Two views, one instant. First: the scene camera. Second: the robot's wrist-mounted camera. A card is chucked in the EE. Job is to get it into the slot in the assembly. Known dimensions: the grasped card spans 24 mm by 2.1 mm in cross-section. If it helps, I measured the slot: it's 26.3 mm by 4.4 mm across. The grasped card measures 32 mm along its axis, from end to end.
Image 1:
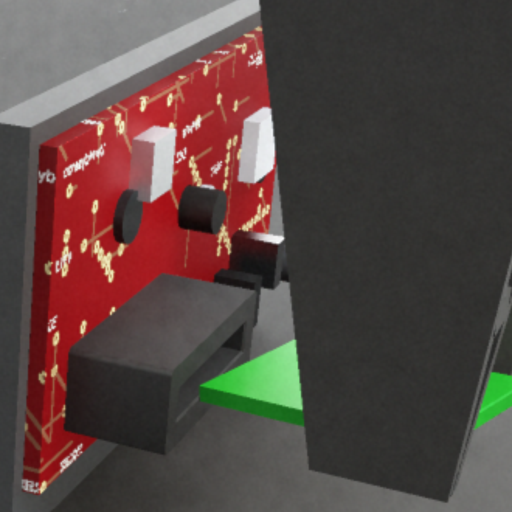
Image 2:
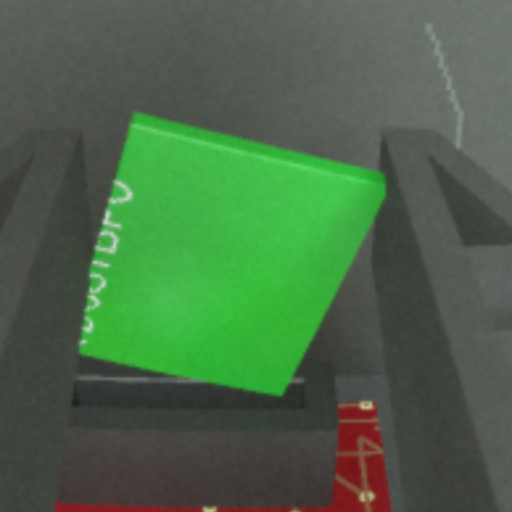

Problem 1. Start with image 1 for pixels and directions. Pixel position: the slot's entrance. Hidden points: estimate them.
[213, 369]
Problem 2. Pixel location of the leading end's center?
[253, 366]
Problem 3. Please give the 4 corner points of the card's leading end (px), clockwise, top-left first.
[198, 385], [303, 334], [303, 348], [198, 400]
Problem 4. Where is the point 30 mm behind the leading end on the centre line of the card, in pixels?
[467, 413]
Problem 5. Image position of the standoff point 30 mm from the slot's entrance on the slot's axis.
[444, 419]
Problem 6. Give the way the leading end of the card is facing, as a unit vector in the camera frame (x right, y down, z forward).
[-0.70, -0.18, 0.69]
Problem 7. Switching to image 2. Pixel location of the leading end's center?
[176, 369]
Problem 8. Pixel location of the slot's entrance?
[187, 393]
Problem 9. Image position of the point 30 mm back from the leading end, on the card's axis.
[256, 166]
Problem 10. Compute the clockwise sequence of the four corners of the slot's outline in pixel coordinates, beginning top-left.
[74, 377], [302, 380], [304, 407], [69, 403]
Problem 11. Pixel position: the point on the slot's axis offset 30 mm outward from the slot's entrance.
[177, 172]
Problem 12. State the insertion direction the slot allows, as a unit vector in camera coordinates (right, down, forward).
[0.00, 0.91, 0.40]
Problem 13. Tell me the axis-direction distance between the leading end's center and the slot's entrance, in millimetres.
5.0 mm
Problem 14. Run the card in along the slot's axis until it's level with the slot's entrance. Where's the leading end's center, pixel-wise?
[178, 400]
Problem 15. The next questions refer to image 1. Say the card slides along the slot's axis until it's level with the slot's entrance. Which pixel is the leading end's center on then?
[216, 358]
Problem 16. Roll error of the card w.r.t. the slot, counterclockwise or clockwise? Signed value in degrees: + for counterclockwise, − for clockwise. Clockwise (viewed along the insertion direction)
0
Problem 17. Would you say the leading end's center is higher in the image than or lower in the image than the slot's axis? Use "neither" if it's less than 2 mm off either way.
neither
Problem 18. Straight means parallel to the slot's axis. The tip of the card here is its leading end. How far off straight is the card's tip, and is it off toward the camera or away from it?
18°, away from the camera
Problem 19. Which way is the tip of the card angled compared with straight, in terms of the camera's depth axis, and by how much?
Away from the camera, 18°
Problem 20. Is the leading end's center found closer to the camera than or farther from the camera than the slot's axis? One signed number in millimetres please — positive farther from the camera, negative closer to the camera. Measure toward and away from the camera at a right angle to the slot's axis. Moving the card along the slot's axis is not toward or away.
+0.5
